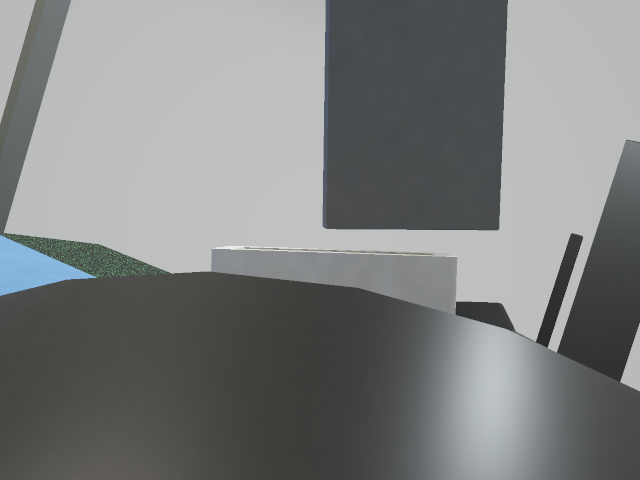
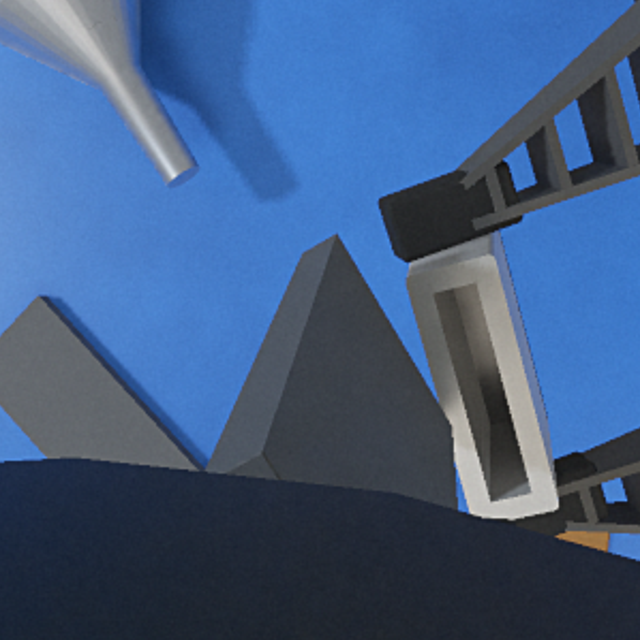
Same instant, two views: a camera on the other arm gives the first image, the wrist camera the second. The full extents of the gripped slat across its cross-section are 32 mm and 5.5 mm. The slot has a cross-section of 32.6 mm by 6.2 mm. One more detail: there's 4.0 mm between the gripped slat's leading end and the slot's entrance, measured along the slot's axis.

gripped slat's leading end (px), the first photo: (410, 228)
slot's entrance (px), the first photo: (334, 250)
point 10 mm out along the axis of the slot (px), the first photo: (336, 191)
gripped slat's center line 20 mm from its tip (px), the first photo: (412, 119)
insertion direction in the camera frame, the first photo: [-0.03, 1.00, 0.03]
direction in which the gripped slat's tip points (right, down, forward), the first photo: [-0.01, 1.00, 0.08]
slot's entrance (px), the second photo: (483, 395)
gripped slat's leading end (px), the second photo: (378, 340)
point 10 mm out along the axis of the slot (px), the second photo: (483, 418)
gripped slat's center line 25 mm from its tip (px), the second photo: (371, 396)
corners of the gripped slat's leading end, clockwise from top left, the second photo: (302, 252), (337, 232), (452, 425), (418, 443)
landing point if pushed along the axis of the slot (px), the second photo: (381, 333)
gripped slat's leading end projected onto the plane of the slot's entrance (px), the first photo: (409, 250)

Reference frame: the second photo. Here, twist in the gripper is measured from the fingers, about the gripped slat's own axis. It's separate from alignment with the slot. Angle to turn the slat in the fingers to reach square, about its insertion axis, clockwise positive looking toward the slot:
+30°

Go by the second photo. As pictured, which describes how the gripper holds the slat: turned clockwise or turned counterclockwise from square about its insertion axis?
It's held turned counterclockwise from square.

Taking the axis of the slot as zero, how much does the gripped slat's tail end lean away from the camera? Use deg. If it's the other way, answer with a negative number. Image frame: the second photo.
-1

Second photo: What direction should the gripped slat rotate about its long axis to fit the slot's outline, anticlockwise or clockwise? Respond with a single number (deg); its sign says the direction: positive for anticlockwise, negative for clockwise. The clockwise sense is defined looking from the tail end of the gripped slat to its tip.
-14

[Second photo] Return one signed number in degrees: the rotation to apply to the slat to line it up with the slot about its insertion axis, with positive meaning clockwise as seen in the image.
14

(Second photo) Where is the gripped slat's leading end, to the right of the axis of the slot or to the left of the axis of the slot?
left

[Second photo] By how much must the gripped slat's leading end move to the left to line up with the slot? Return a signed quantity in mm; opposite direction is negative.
-15.7

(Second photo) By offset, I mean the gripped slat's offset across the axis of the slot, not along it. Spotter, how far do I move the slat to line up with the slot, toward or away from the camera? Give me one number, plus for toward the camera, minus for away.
-7.0 mm

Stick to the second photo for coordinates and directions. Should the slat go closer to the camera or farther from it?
Farther

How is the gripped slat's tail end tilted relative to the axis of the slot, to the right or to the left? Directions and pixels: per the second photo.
right
